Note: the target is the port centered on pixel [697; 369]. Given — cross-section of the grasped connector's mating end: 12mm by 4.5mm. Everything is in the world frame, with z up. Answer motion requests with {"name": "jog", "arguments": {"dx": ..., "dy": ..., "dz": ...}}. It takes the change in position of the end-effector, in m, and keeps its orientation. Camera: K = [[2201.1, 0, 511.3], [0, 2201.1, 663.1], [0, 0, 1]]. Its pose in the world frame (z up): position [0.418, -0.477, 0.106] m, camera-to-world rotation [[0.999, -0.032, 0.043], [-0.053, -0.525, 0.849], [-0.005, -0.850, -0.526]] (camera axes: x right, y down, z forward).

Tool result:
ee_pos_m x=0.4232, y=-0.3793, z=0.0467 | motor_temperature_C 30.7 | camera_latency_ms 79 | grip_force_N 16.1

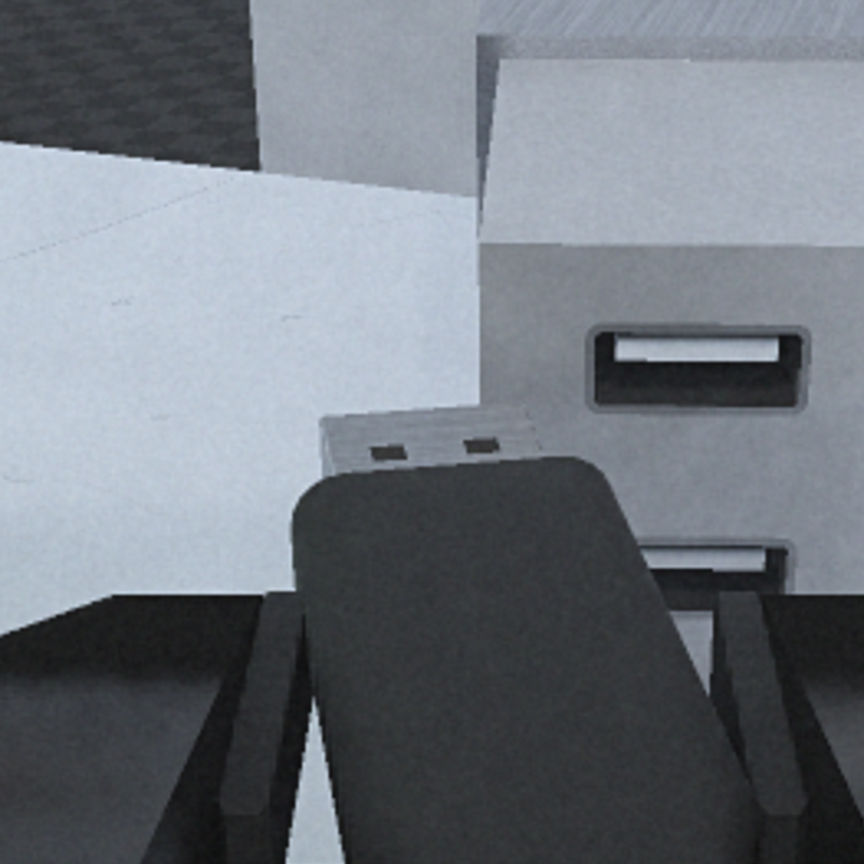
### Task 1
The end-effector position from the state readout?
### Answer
x=0.4232, y=-0.3793, z=0.0467
